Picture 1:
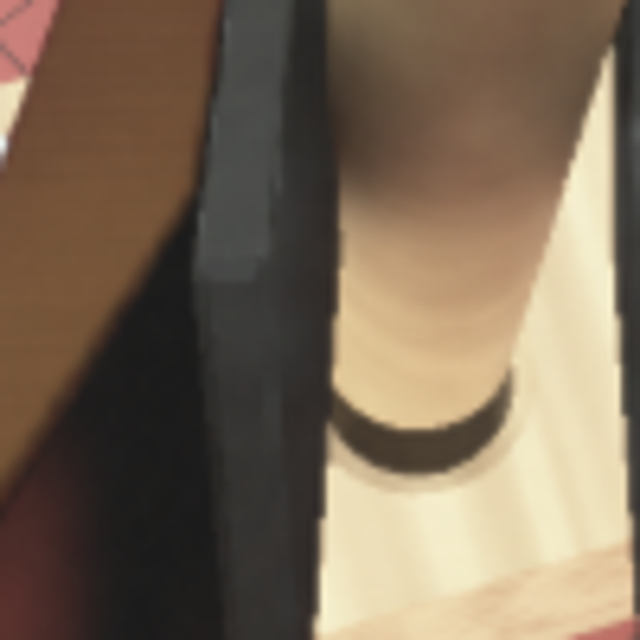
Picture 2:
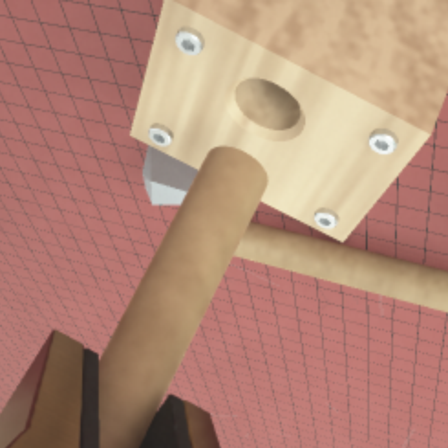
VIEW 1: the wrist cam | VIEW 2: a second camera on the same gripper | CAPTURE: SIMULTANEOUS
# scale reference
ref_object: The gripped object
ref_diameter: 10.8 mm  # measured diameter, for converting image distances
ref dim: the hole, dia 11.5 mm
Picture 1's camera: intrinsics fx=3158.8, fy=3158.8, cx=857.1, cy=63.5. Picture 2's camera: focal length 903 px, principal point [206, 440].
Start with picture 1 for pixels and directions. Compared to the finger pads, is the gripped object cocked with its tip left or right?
left

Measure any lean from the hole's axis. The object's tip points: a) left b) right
a
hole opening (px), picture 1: [417, 376]
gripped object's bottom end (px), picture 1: [418, 332]
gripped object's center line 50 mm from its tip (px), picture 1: [460, 76]
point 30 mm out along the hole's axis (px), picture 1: [416, 259]
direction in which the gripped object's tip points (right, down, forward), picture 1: [-0.17, 0.29, 0.94]
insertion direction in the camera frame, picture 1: [-0.13, 0.29, 0.95]
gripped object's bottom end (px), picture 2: [236, 170]
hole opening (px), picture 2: [264, 110]
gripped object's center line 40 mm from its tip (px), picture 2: [129, 383]
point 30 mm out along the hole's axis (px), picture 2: [195, 261]
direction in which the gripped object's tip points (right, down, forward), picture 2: [0.40, -0.86, 0.32]
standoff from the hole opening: 12.4 mm
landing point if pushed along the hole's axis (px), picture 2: [264, 110]
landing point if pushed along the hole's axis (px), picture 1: [418, 376]
